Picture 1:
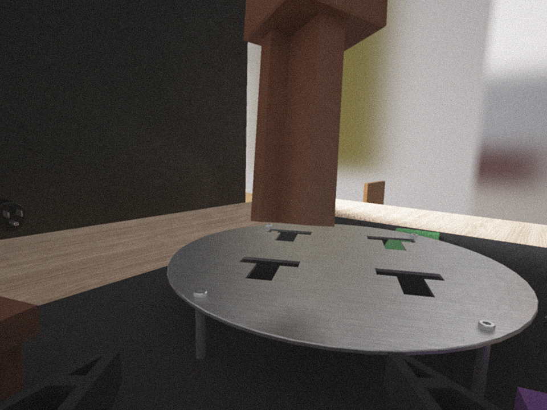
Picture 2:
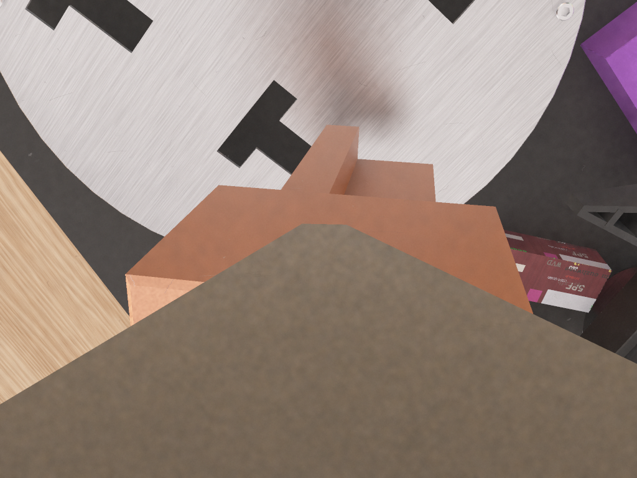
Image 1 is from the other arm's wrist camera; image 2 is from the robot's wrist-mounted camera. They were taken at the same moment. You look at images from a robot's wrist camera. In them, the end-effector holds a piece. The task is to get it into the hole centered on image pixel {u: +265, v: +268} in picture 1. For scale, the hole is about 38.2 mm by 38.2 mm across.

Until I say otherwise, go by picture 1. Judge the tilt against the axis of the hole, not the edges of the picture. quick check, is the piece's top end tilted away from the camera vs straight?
yes

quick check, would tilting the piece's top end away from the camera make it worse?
yes

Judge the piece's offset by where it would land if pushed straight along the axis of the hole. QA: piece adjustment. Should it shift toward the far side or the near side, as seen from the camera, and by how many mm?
Far side, 31 mm

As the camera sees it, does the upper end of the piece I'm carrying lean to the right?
Yes

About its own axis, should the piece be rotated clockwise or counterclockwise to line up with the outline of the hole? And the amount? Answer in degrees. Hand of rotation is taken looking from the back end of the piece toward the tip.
39 degrees clockwise

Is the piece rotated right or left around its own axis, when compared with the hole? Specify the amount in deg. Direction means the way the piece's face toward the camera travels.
39 degrees right

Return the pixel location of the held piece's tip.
(299, 224)

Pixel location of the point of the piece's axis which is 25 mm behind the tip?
(302, 175)

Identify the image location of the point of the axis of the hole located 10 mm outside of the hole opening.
(265, 252)

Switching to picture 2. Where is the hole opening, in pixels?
(281, 145)

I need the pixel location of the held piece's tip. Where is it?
(377, 180)

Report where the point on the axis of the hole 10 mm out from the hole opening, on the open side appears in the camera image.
(280, 154)

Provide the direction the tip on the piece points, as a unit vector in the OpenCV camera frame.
[0.15, -0.37, 0.92]

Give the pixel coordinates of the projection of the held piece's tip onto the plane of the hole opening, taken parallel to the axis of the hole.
(369, 145)

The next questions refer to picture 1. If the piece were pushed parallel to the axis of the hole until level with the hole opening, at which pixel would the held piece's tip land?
(297, 289)
